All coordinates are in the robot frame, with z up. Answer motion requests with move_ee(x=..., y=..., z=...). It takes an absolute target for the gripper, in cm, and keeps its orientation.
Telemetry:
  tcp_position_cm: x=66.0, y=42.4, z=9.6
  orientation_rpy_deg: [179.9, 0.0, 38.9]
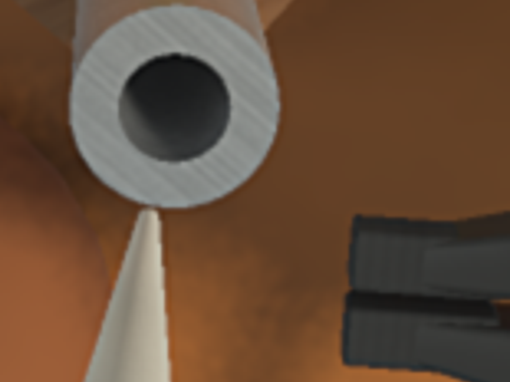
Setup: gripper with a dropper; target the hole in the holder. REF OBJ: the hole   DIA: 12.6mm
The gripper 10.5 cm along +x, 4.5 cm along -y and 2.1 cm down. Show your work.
Now at x=66.0, y=42.4, z=9.6
Move by x=10.5, y=-4.5, z=-2.1
x: 66.0 + 10.5 = 76.5
y: 42.4 - 4.5 = 37.9
z: 9.6 - 2.1 = 7.5
=> move_ee(x=76.5, y=37.9, z=7.5)
